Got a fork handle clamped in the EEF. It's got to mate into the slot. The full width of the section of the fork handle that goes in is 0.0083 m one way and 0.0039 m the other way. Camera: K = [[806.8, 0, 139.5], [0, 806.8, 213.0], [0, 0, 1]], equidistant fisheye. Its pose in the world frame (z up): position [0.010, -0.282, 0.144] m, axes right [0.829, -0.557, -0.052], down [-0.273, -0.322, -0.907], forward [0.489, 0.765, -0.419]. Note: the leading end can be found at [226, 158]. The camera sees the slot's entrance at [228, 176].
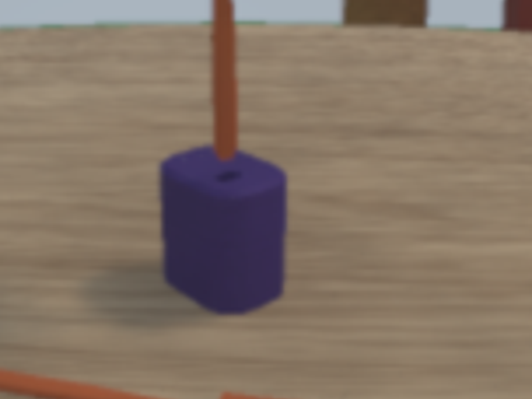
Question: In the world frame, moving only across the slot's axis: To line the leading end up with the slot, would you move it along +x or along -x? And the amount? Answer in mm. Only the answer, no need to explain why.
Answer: 1 mm +x

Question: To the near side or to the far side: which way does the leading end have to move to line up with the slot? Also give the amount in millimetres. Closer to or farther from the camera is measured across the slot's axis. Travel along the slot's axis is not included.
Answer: Hard to tell from this view: probably between 7 mm to the near side and 6 mm to the far side. I'd look again from closer, or from another side.

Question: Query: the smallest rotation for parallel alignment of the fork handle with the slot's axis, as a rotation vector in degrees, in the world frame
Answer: [0, 0, 0]

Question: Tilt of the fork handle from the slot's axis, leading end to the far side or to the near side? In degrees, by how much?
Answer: 0 degrees

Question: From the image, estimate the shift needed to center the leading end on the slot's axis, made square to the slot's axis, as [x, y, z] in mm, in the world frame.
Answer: [1.1, 0.0, 0.0]

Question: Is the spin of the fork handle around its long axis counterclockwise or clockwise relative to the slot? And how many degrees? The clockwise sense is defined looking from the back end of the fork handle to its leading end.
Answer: Hard to tell from this view: somewhere between 62 degrees clockwise and 1 degree counterclockwise. I'd look again from closer, or from another side.
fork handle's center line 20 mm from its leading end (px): [225, 98]
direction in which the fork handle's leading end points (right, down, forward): [0.05, 0.91, 0.42]
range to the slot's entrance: 26.2 cm
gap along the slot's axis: 6 mm
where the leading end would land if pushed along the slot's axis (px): [226, 176]
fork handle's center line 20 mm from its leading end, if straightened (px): [225, 98]
